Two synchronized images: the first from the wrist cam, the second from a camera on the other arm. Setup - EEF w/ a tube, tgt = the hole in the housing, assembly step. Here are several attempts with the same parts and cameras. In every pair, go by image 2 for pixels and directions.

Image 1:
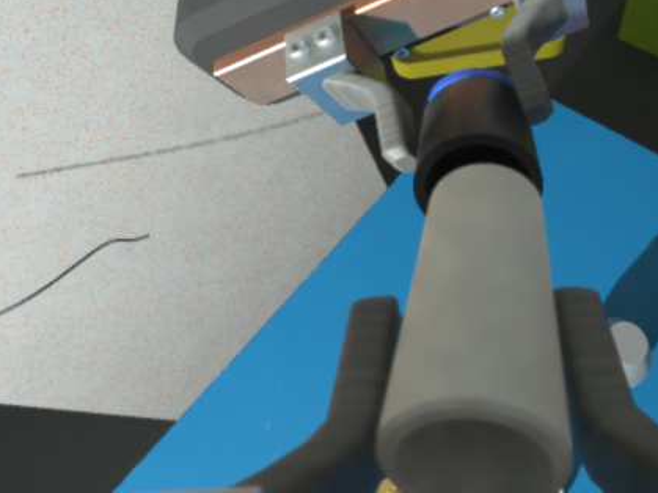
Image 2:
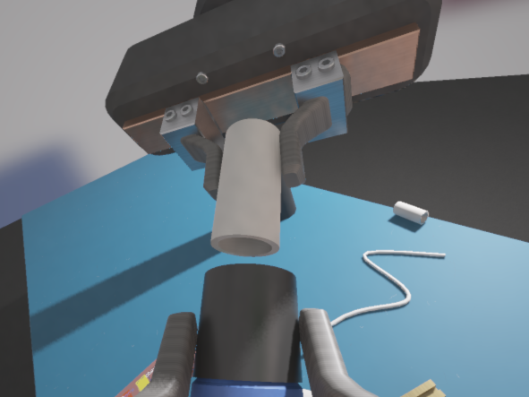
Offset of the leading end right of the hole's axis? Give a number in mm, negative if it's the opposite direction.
-2.0
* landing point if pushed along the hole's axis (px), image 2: (243, 277)
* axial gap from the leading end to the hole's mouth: 9.9 mm

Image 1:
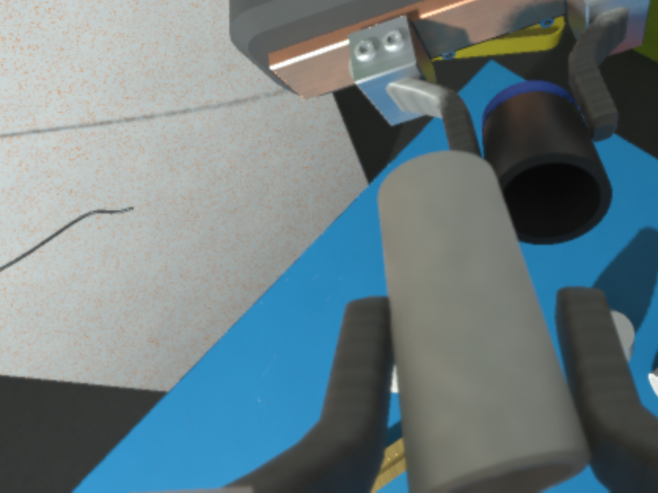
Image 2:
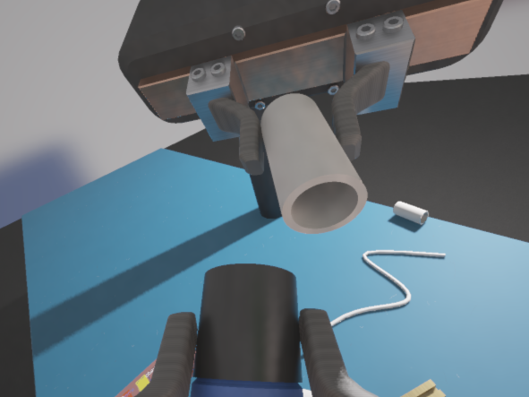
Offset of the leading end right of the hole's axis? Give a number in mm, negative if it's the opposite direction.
21.6
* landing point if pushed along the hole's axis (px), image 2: (330, 254)
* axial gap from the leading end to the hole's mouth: 13.2 mm
